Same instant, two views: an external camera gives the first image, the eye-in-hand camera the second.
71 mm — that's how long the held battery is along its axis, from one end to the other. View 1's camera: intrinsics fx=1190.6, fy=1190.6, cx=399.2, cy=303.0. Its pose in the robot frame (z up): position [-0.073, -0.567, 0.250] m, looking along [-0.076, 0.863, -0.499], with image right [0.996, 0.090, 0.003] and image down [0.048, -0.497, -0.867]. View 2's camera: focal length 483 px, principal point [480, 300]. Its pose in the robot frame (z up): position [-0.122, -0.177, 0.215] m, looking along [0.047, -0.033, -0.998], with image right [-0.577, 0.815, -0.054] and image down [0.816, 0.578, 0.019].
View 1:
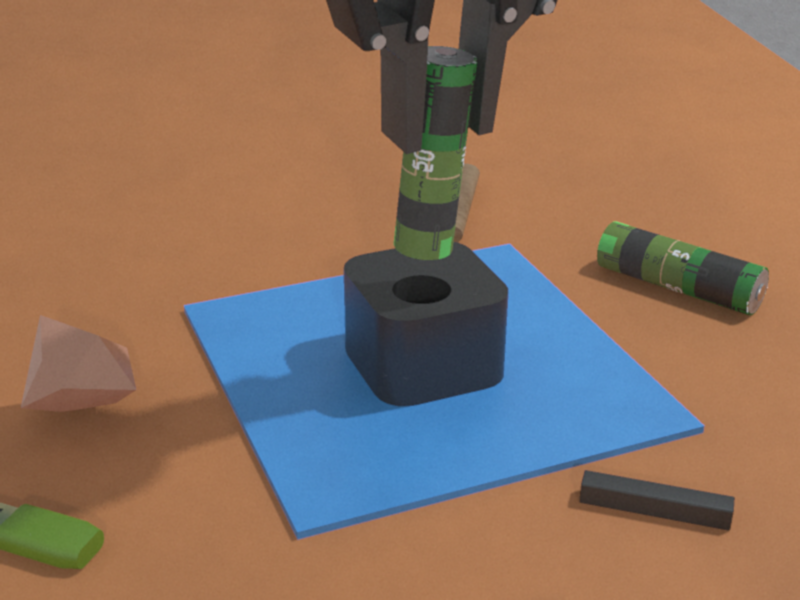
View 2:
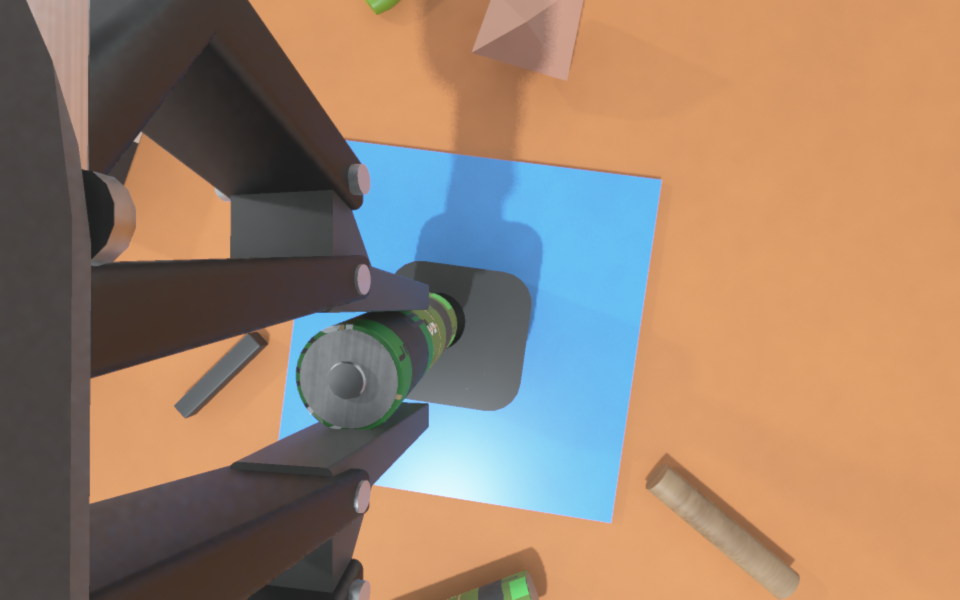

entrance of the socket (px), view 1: [421, 289]
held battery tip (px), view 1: [422, 246]
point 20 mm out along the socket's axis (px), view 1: [422, 239]
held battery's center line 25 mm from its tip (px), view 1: [430, 182]
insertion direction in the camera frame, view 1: [0.00, 0.87, 0.50]
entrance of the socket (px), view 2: [436, 321]
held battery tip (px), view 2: [425, 323]
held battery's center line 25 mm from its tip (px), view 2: [407, 337]
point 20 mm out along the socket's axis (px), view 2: [427, 325]
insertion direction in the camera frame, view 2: [0.05, -0.02, 1.00]
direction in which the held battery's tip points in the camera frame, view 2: [0.10, -0.10, 0.99]
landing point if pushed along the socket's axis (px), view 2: [433, 320]
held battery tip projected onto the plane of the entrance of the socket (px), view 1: [422, 290]
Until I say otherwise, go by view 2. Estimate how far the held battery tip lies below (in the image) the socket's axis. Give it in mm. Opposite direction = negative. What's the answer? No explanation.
0
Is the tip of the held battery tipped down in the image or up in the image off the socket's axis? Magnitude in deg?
up, 5°
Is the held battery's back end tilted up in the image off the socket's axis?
no
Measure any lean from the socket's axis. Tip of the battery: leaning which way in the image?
Right
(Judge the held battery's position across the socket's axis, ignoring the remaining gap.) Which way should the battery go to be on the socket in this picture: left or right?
right
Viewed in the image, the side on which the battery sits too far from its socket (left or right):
Left
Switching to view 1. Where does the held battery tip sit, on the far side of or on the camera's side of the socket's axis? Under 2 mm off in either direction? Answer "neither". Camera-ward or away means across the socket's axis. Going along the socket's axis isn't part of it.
neither
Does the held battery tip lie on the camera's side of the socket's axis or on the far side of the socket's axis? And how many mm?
camera's side, 1 mm
